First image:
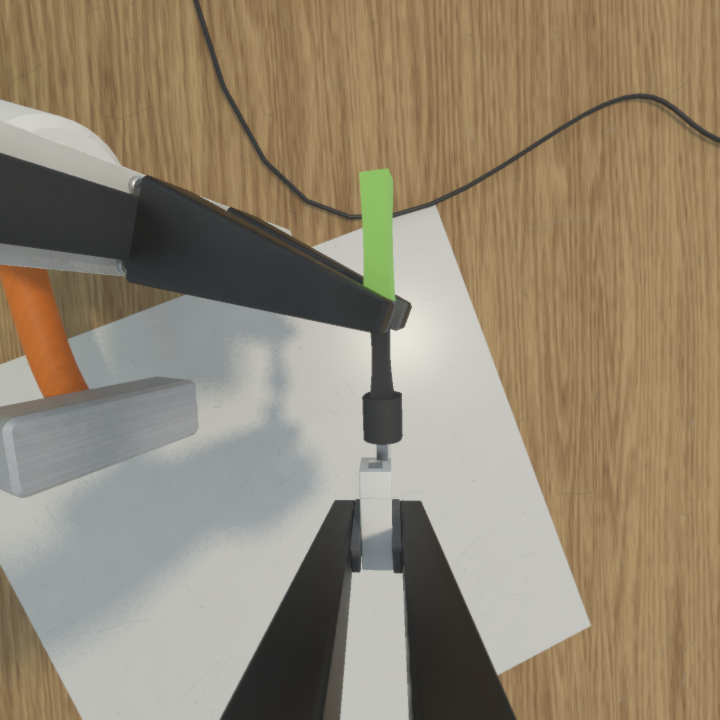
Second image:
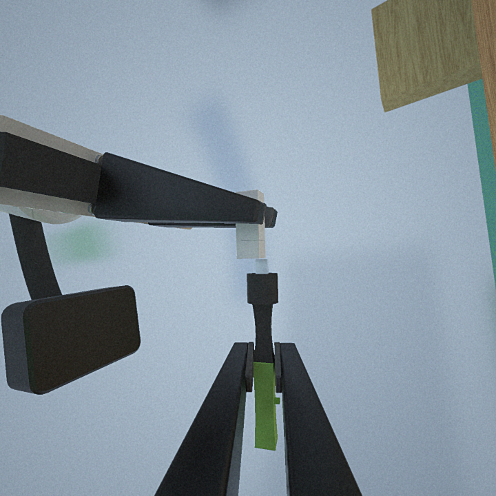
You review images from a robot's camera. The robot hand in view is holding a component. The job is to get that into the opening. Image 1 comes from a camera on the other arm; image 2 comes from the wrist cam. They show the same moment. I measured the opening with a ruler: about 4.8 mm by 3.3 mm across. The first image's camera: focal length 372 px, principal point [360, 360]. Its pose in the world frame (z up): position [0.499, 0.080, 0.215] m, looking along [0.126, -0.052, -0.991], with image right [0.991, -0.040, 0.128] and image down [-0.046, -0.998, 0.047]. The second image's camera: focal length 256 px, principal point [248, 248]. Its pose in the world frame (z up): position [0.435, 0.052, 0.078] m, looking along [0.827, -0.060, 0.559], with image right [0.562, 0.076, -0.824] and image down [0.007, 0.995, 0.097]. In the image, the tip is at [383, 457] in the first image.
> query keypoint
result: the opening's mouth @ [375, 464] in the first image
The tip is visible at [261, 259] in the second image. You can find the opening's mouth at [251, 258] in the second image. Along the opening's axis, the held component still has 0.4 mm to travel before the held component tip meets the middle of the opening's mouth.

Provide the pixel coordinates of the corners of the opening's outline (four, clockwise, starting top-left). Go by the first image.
[369, 460], [382, 460], [382, 468], [367, 468]

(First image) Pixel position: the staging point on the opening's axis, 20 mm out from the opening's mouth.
[373, 381]

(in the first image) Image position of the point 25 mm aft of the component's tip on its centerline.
[381, 356]

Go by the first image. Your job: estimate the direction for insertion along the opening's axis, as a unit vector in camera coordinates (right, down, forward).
[0.03, 0.99, 0.11]

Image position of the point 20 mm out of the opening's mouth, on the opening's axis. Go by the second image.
[252, 313]

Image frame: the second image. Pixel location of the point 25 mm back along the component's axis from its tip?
[263, 328]

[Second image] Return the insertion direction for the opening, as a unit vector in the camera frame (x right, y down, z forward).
[-0.02, -1.00, 0.03]

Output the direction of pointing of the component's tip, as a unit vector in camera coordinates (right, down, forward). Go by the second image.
[-0.02, -1.00, 0.03]

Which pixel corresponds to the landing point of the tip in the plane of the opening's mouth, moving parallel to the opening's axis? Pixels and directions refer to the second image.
[261, 258]

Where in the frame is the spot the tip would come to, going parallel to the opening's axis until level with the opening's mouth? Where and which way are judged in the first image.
[383, 459]

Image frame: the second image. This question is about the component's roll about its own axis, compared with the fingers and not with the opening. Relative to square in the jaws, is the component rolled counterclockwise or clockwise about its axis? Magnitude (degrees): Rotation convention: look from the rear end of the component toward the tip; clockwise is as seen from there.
8.0° counterclockwise

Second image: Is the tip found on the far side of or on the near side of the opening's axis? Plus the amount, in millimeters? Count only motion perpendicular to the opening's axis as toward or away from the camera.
1 mm to the far side
